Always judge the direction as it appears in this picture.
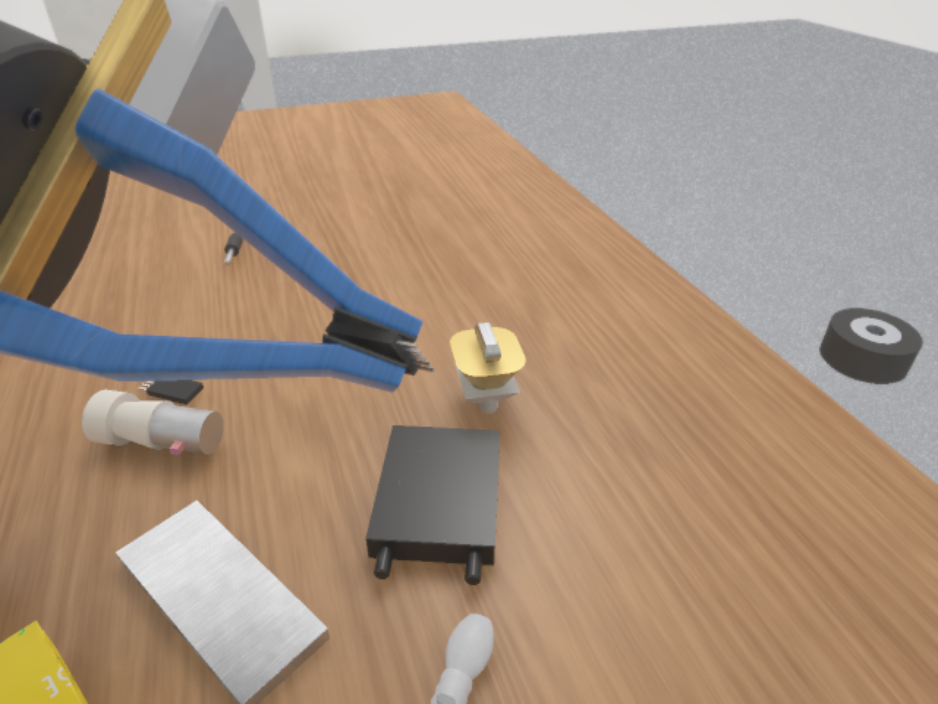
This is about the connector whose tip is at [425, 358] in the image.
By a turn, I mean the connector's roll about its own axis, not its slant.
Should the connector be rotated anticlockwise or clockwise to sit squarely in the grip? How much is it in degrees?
Anticlockwise, 16°
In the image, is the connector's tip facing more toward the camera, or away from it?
Toward
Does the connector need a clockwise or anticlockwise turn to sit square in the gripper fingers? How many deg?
Anticlockwise, 16°
